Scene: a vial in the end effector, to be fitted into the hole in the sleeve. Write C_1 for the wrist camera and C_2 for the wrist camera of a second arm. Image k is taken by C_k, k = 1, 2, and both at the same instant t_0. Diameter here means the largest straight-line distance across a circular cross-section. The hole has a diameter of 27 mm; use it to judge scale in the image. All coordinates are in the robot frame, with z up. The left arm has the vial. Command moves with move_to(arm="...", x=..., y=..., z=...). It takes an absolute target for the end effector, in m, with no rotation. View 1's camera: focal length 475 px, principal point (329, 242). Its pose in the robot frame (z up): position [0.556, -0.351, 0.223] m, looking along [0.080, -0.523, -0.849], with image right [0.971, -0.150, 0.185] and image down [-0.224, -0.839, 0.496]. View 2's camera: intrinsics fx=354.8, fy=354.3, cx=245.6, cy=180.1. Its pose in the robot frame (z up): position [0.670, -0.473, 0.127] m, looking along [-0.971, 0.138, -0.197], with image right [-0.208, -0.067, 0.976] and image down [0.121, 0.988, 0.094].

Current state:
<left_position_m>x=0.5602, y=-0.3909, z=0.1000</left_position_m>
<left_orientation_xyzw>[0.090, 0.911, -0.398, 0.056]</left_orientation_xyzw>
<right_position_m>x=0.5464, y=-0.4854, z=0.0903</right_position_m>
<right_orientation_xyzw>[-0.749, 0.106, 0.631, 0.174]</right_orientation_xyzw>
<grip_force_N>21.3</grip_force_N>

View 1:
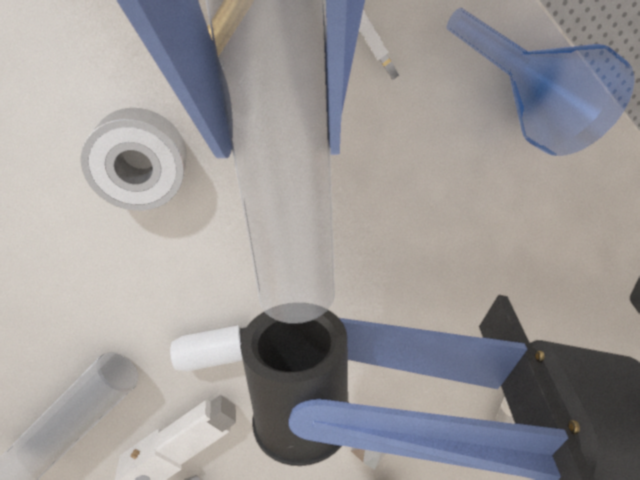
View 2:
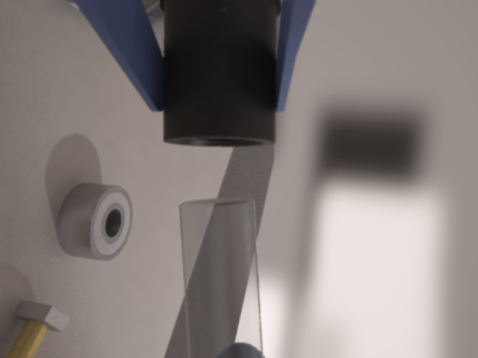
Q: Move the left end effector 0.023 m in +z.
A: move_to(arm="left", x=0.5602, y=-0.3909, z=0.1230)
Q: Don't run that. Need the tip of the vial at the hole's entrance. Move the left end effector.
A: move_to(arm="left", x=0.5554, y=-0.4105, z=0.0986)
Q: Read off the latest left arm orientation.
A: [0.090, 0.911, -0.398, 0.056]
